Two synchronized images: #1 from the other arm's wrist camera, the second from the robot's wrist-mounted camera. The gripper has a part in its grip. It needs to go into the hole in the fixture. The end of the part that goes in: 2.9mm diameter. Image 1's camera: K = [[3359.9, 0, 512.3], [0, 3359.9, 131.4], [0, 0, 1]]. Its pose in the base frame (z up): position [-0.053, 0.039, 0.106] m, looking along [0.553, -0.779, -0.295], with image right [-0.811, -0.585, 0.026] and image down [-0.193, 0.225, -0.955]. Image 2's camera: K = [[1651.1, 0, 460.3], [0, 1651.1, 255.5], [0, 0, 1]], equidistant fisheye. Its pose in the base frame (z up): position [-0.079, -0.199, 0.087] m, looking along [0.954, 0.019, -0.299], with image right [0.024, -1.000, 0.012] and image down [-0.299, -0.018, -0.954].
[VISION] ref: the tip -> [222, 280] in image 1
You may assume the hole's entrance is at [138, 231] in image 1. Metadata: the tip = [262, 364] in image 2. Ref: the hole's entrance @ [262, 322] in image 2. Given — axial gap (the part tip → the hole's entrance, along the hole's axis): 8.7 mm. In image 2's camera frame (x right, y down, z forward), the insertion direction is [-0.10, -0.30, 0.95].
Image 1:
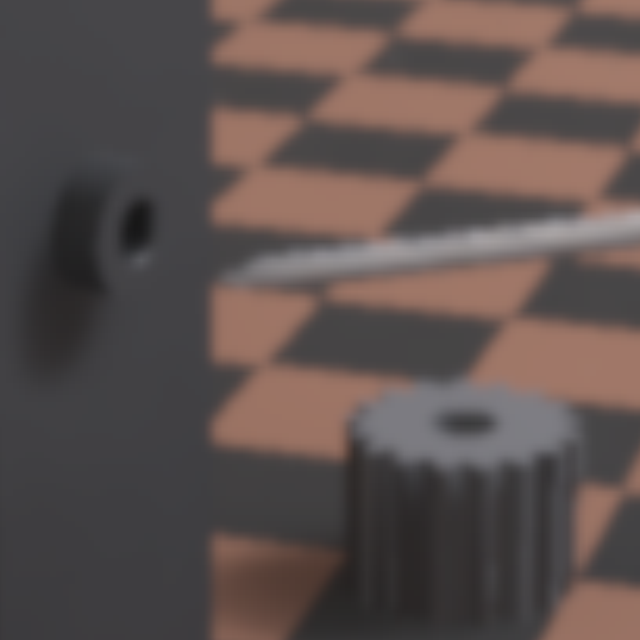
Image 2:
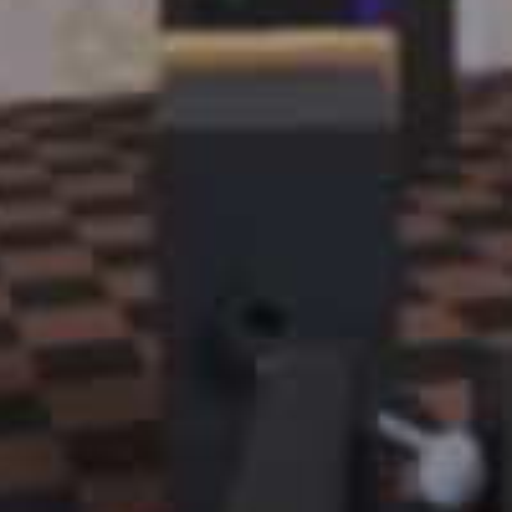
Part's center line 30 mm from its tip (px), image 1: [554, 241]
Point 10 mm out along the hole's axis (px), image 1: [235, 251]
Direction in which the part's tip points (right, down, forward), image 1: [-0.95, 0.12, 0.29]
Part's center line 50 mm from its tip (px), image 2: [367, 423]
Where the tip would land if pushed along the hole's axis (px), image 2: [262, 341]
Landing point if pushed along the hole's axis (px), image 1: [137, 262]

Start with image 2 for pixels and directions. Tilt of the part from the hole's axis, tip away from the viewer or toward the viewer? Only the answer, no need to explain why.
Away

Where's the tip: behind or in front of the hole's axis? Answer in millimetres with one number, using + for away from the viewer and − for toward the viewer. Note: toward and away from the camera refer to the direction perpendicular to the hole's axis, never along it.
2.9

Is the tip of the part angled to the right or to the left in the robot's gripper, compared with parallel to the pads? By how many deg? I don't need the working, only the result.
Left, 18 degrees

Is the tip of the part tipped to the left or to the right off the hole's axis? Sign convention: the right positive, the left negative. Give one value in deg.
-13

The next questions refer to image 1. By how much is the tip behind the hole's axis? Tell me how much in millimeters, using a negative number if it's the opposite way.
1.0

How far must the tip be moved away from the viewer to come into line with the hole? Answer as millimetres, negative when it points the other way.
-1.0
